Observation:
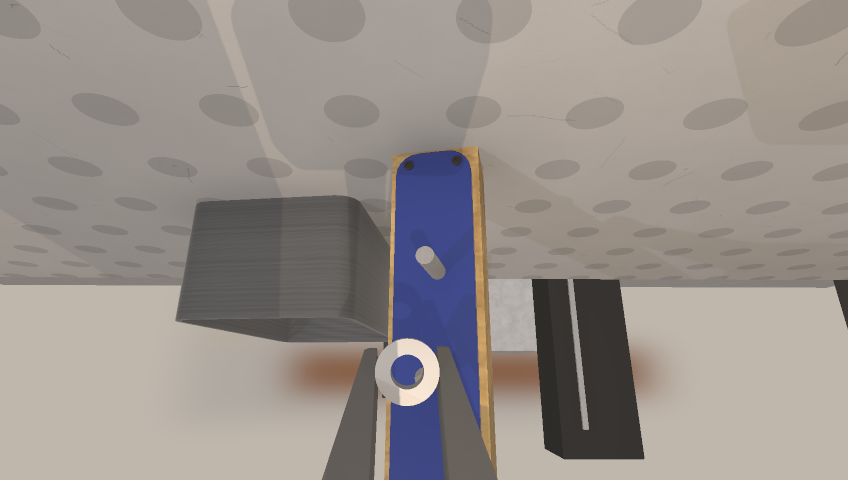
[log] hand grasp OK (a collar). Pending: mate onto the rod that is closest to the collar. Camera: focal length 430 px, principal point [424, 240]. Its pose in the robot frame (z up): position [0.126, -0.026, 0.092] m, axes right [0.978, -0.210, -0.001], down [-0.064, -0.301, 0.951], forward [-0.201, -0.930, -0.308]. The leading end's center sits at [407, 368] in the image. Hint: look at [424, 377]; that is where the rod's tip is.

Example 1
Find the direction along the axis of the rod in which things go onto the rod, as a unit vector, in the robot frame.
[0.00, -1.00, 0.00]
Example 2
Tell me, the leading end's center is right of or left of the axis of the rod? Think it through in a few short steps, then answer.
Leading end at [407, 368], rod at [424, 377]
Gap along the axis ≈ 11.4 mm
Pushed straight on, it lands at [416, 369]
Its miss has a component of 8.0 px left
Scale that way ≈ 3.27 px/mm
Offset = 8.0 / 3.27 = 2.4 mm
=> left
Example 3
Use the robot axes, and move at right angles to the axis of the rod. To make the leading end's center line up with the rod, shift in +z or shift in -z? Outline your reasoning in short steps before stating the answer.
Move right ≈ 2.5 mm, along [1.00, 0.00, 0.00]
Move down in the image ≈ 2.3 mm, along [0.00, 0.00, 1.00]
z: 2.5 × 0.0 + 2.3 × 1.0 = 2.3 mm
=> +z
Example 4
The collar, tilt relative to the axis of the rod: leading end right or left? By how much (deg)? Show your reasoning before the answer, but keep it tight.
Leading end at [407, 368]
10 mm back along its center line: [407, 373]
If it were straight, that would be at [397, 368]
The difference has a component of 9.5 px right
At about 3.82 px/mm, that's 9.5 / 3.82 = 2.5 mm
Its rear end leans asin(2.5 / 10) = 14° that way, so its leading end points left
=> left, 14°
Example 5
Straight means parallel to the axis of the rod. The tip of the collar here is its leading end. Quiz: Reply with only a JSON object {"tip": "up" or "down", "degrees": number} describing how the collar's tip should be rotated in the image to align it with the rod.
{"tip": "down", "degrees": 7}
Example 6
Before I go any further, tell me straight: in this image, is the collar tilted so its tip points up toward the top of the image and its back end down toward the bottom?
Yes
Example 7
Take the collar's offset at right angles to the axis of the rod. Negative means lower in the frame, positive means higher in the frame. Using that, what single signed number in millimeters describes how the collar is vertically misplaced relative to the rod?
+2.3 mm
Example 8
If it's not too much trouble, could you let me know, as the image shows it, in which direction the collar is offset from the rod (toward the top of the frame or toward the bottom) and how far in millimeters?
Toward the top of the frame, 2.3 mm
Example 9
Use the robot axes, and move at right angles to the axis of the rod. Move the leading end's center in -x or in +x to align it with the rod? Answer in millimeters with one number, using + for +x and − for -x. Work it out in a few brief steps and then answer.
Move right ≈ 2.5 mm, along [1.00, 0.00, 0.00]
Move down in the image ≈ 2.3 mm, along [0.00, 0.00, 1.00]
x: 2.5 × 1.0 + 2.3 × 0.0 = 2.5 mm
=> 2.5
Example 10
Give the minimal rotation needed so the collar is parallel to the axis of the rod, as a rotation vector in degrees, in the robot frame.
[-7, 0, 14]
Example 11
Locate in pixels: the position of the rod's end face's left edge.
[414, 377]
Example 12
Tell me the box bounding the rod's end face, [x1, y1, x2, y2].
[414, 367, 434, 388]
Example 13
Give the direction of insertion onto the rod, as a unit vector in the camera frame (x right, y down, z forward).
[0.21, 0.30, 0.93]
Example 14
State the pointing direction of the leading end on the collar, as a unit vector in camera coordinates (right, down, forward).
[-0.04, 0.19, 0.98]
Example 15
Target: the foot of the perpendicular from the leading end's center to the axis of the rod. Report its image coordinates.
[415, 377]
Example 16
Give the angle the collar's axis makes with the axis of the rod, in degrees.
16°
